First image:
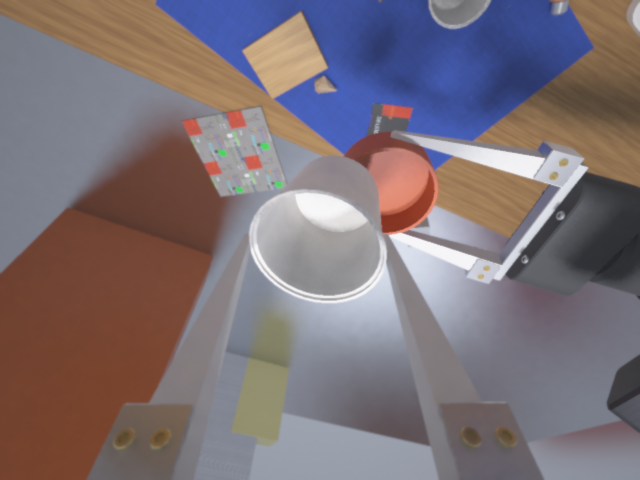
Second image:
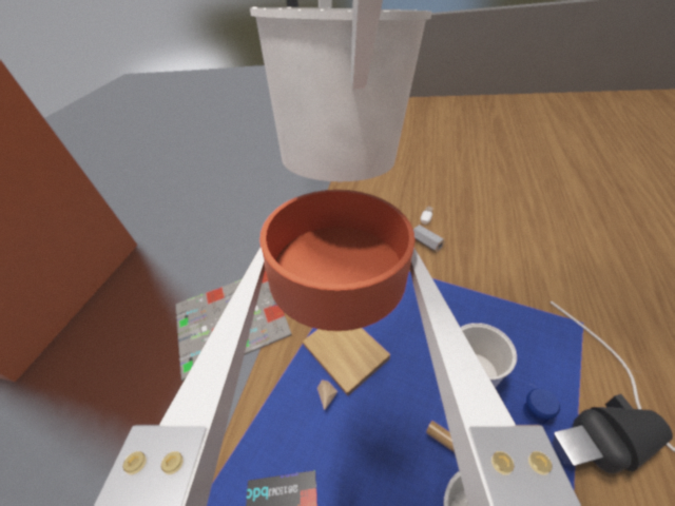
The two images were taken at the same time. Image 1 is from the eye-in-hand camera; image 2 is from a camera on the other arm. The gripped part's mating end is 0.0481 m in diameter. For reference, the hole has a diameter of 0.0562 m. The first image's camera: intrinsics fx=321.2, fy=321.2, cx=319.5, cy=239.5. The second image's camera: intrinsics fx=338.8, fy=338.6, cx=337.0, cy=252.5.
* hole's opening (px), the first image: x=386, y=195
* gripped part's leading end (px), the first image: x=335, y=196
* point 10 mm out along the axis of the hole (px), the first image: x=387, y=204
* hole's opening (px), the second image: x=337, y=230
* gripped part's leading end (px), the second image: x=338, y=158
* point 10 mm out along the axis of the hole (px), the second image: x=337, y=210
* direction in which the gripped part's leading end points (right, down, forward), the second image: [-0.01, 0.81, 0.59]
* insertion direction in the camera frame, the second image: [0.00, 0.73, 0.69]
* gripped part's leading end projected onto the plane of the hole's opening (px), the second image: x=338, y=188
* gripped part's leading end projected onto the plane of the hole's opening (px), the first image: x=336, y=184
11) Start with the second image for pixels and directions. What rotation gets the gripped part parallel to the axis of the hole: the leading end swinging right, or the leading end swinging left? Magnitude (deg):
right, 0.8 deg
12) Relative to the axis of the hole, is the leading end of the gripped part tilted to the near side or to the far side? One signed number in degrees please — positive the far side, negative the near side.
-7.0
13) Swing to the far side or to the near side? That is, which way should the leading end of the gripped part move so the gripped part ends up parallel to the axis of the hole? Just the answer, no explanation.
far side
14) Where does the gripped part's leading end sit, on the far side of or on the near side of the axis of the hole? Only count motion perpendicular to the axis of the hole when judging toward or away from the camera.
far side
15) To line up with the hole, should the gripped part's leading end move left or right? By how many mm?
left, 0.4 mm
